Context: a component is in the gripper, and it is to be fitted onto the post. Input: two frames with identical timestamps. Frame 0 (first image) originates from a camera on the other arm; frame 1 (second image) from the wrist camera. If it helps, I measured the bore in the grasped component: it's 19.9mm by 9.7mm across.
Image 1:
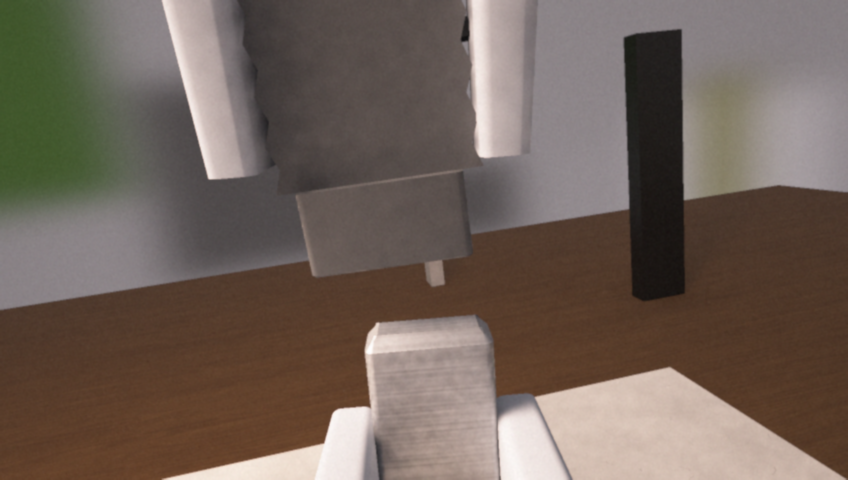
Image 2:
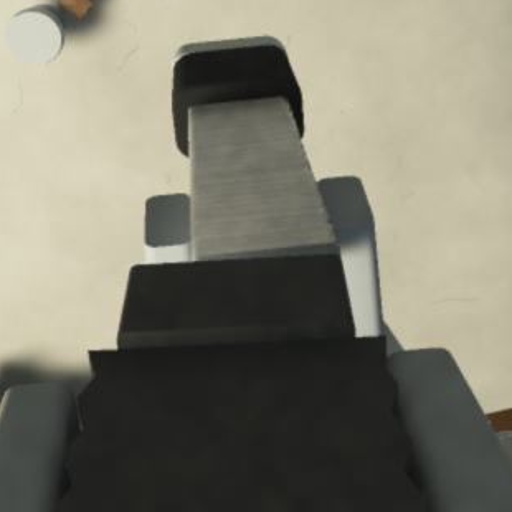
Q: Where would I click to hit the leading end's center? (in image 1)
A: (394,253)
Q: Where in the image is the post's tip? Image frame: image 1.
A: (427,325)
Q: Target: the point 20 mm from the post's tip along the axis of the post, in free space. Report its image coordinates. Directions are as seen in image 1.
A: (417,199)
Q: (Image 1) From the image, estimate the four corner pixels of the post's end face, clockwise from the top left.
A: (376,322), (477,313), (482,328), (373,337)
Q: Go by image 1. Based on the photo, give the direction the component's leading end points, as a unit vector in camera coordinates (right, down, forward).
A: [0.14, 0.95, 0.28]
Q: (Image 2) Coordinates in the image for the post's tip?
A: (269,288)
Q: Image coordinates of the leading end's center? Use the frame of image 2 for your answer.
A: (238,308)
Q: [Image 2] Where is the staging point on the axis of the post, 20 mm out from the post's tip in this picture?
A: (286,382)
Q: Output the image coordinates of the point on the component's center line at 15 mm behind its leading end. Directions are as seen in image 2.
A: (239,397)
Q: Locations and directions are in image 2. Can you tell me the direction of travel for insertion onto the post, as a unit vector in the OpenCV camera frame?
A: [-0.04, -0.34, 0.94]
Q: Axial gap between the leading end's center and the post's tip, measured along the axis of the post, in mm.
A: 11.0 mm
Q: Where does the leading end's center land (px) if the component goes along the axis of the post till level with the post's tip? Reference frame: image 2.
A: (233,263)
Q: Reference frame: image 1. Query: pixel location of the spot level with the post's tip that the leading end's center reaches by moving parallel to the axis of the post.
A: (400,317)
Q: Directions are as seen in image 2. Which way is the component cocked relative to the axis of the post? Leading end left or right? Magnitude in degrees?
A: 4 degrees right
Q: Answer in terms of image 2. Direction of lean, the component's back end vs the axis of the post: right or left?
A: Left
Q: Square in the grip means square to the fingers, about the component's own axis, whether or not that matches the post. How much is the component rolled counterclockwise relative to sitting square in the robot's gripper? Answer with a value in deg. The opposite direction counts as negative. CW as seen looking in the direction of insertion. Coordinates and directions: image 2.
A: 0
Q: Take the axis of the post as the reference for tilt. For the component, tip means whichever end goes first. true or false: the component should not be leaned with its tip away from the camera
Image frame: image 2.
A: false
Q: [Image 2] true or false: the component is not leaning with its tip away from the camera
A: true
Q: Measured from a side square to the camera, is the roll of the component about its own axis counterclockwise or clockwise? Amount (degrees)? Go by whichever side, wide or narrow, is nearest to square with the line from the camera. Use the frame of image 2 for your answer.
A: 4 degrees counterclockwise
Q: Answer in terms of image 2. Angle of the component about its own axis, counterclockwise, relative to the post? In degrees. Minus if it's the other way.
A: -1
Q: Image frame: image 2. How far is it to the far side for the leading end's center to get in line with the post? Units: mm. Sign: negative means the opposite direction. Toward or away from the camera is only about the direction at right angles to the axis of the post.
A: 4.5
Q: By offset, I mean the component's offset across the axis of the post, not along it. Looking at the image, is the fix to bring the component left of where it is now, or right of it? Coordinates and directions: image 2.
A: The fix is to bring it right.
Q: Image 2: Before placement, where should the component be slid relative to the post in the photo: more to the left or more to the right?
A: It should be slid more to the right.
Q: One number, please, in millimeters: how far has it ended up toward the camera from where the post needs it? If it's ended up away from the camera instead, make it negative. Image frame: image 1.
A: -4.4 mm
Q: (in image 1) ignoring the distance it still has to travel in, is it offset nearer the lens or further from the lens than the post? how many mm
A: further from the lens, 4.4 mm
